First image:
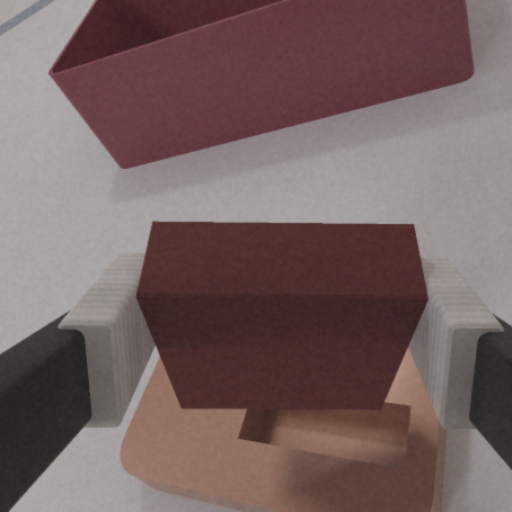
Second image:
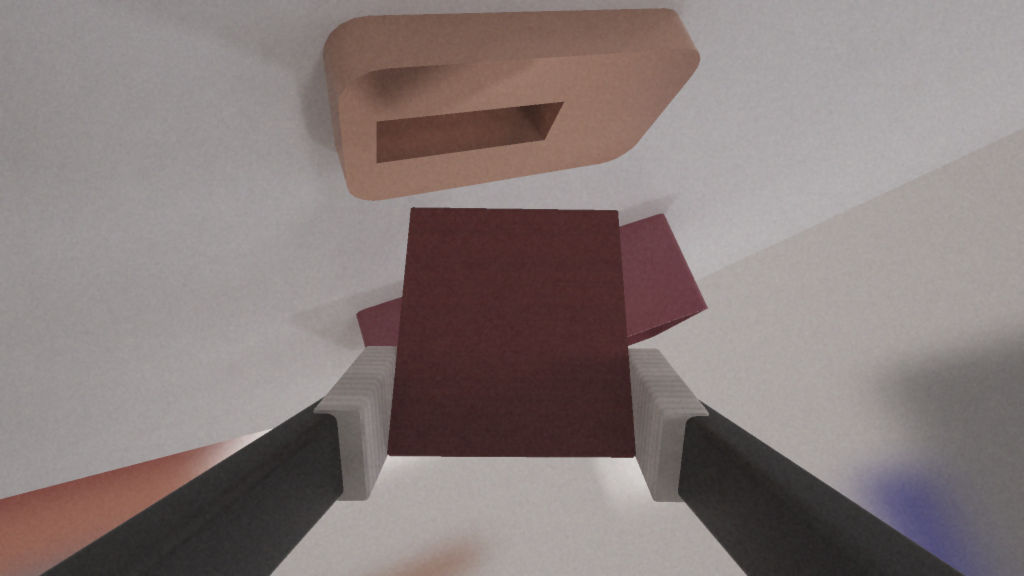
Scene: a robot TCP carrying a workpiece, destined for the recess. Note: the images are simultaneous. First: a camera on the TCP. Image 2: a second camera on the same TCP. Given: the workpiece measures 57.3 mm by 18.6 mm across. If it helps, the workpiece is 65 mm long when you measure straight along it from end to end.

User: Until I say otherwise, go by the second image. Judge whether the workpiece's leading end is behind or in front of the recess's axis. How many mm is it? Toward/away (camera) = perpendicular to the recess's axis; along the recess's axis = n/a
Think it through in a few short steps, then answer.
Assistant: The second image: leading end at (514, 223), recess at (471, 132)
The first image: leading end at (281, 378), recess at (321, 422)
Let g be the gap along the axis, d the offset away from the second image's camera, and s the offset to the right in the second image
s ≈ 2.4 mm
In the second image it looks 28.0 mm out along the axis: 0.84 g + 0.54 d - 0.01 s = 28.0
In the first image it looks 16.8 mm out along the axis: 0.45 g + 0.8 d + 0.39 s = 16.8
Solving: g = 32.3 mm, d = 1.7 mm
Final answer: Behind, 1.7 mm

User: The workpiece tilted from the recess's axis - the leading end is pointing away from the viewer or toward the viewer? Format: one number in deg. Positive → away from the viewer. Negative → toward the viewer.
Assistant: 8

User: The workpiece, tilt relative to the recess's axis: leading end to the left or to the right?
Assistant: Right

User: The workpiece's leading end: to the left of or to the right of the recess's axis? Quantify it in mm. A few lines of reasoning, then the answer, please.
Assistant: Leading end at (514, 223), recess at (471, 132)
Gap along the axis ≈ 32.5 mm
Pushed straight in, it lands at (479, 131)
Its miss has a component of 7.8 px to the right
Scale that way ≈ 3.23 px/mm
Offset = 7.8 / 3.23 = 2.4 mm
Final answer: Right, 2.4 mm

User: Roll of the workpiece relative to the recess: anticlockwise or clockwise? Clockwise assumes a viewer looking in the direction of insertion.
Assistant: Anticlockwise
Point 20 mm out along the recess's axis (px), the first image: (303, 397)
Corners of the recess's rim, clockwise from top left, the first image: (254, 384), (411, 405), (404, 469), (237, 438)
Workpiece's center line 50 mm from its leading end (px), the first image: (282, 293)
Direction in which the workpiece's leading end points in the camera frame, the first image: [-0.02, 0.66, 0.75]
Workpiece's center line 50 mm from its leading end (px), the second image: (512, 395)
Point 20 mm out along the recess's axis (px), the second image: (492, 187)
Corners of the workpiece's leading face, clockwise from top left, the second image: (413, 207), (615, 210), (604, 237), (424, 235)
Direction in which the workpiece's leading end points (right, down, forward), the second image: [0.01, -0.94, 0.34]
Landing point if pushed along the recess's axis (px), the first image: (314, 420)
